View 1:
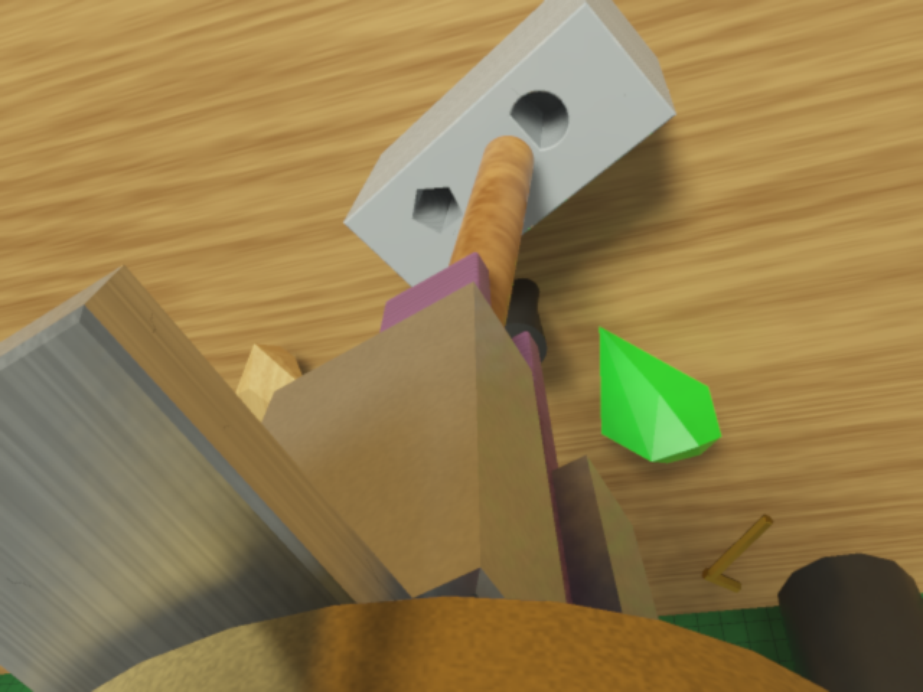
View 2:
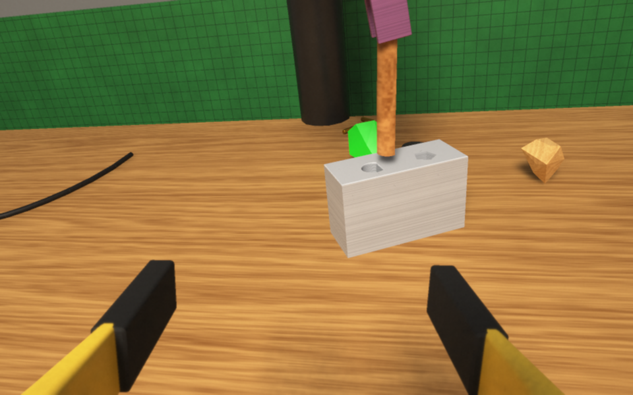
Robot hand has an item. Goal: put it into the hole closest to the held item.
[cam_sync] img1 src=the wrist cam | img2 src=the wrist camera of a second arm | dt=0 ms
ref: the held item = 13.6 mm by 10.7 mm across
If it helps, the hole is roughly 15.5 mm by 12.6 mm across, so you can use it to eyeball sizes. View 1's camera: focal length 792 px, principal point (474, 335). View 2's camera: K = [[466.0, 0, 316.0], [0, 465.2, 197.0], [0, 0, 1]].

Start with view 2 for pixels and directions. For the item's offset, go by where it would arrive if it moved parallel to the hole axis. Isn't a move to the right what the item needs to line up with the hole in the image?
No
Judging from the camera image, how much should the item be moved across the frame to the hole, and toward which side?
10 mm toward the left
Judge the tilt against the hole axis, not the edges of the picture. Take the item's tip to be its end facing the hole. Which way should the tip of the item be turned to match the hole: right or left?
Right
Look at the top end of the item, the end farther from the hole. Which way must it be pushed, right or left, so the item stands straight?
Left
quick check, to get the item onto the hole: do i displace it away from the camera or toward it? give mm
toward the camera, 5 mm
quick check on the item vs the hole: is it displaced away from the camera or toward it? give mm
away from the camera, 5 mm
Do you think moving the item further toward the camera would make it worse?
No
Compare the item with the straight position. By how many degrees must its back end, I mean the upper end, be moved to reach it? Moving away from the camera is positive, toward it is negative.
-1.7°
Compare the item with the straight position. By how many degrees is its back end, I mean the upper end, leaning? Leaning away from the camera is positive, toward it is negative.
+1.7°
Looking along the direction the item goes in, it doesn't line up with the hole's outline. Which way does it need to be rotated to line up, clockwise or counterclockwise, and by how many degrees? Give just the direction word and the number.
counterclockwise 12.3
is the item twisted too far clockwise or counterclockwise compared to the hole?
clockwise
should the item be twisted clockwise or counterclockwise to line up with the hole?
counterclockwise
